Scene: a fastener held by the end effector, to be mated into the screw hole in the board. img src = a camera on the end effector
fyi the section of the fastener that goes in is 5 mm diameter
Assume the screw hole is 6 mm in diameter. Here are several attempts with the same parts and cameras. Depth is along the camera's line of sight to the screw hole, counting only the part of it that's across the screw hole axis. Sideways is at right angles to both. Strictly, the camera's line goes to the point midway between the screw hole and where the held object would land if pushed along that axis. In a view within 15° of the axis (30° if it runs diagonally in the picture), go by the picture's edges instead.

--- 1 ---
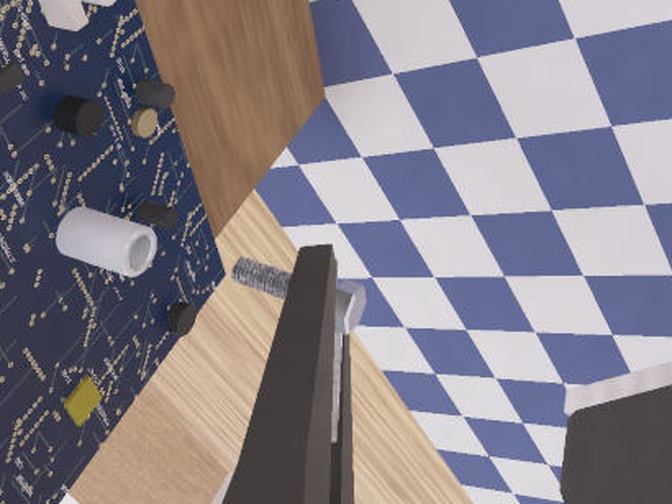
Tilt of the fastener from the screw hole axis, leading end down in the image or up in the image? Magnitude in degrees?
1° up

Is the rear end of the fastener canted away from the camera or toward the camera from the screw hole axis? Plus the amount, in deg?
2° away

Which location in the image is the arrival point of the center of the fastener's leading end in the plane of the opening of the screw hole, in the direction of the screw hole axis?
[174, 248]

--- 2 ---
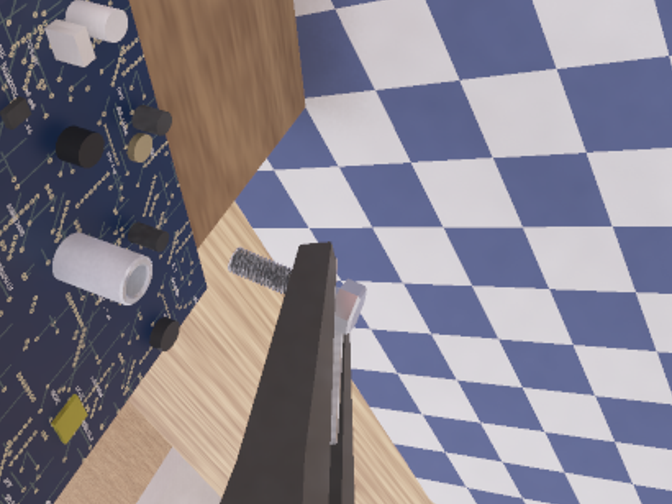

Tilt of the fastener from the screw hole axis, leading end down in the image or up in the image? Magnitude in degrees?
3° up

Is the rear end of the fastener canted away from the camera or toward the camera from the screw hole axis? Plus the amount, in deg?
8° away

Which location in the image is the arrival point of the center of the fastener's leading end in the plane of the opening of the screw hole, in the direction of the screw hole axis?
[160, 233]

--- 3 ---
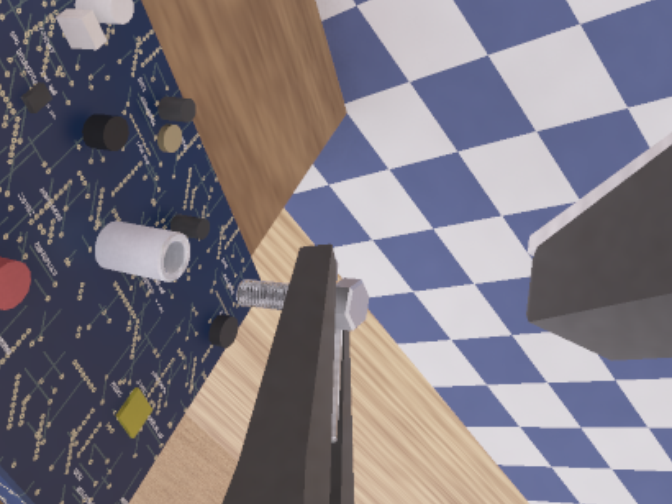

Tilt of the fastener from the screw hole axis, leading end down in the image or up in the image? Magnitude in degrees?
5° down

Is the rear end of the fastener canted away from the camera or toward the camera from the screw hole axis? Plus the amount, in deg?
3° toward

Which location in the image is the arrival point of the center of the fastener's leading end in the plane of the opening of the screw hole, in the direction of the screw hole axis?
[191, 281]

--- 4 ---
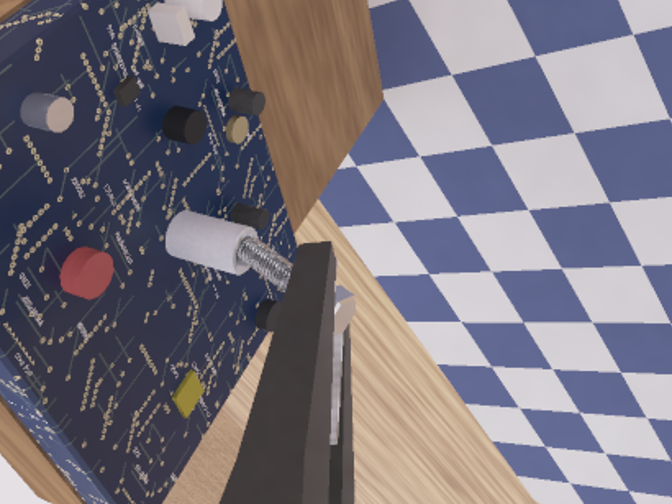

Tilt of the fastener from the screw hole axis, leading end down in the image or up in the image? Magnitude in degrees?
17° up

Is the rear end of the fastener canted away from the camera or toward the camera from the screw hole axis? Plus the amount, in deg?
5° toward

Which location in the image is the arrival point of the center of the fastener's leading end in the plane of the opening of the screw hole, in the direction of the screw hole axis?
[244, 246]

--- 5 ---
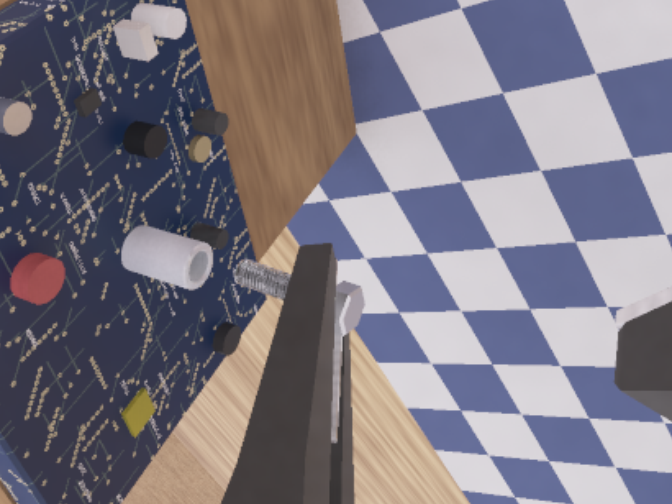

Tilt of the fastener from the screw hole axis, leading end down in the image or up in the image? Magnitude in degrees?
3° up

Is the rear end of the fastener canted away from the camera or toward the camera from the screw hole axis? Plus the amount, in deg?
2° toward

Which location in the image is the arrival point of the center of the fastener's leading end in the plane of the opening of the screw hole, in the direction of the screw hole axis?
[197, 257]

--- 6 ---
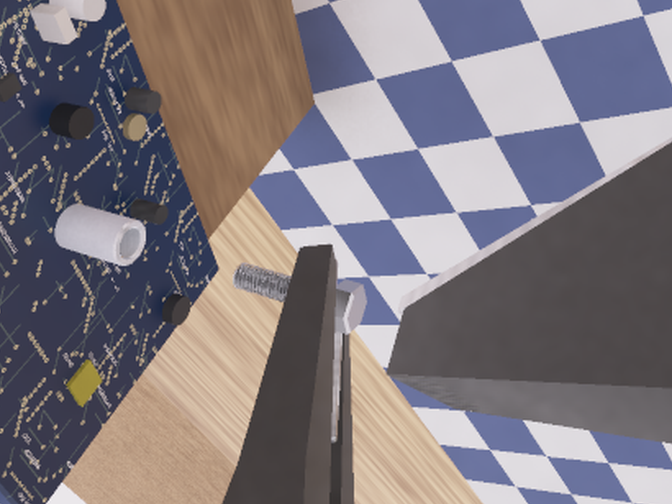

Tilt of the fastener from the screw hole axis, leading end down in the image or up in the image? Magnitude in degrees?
0°

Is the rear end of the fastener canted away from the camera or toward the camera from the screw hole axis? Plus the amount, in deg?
0°

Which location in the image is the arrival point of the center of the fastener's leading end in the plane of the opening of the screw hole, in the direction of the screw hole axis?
[131, 243]
